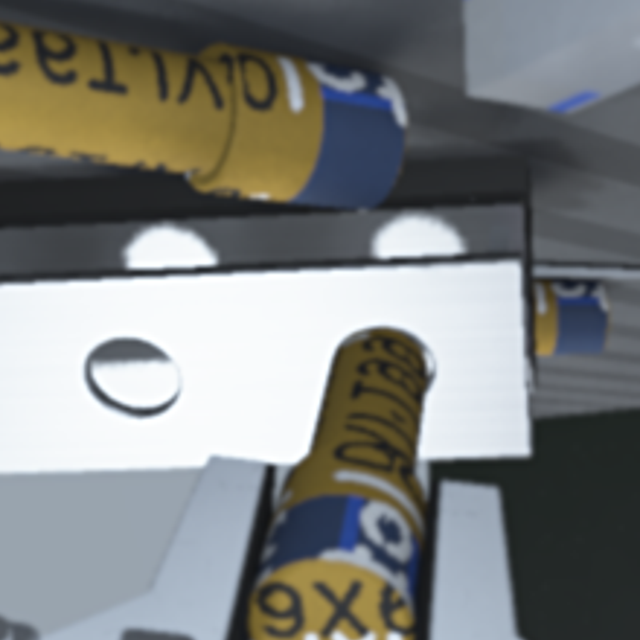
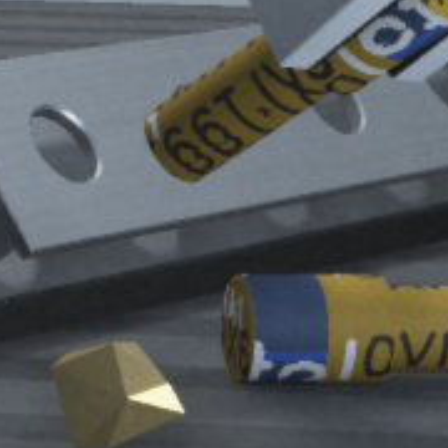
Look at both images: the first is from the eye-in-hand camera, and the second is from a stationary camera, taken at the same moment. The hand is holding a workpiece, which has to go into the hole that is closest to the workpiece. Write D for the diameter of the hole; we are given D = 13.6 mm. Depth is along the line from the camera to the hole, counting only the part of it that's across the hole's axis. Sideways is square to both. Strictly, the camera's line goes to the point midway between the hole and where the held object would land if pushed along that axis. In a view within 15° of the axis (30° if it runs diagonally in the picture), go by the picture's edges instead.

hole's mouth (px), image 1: (385, 368)
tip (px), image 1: (379, 370)
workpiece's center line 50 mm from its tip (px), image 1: (331, 619)
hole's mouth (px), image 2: (65, 144)
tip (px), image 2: (175, 145)
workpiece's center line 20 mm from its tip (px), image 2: (271, 80)
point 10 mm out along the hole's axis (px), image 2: (107, 110)
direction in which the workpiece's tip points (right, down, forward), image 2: [-0.55, 0.47, 0.69]
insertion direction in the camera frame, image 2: [-0.53, 0.51, 0.68]
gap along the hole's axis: 18.9 mm
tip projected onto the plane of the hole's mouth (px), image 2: (93, 208)
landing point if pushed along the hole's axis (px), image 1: (390, 298)
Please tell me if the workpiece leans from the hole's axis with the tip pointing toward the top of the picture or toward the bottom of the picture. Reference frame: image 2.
up
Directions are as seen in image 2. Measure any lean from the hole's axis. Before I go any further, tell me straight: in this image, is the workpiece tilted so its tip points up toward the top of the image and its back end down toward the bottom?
Yes
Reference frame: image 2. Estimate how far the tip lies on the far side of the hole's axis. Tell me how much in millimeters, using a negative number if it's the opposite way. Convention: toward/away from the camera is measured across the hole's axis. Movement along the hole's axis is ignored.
-5.1
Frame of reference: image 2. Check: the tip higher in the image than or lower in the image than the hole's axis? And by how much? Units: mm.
lower, 10.5 mm
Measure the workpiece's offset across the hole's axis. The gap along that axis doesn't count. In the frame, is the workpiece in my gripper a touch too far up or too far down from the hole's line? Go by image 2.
down
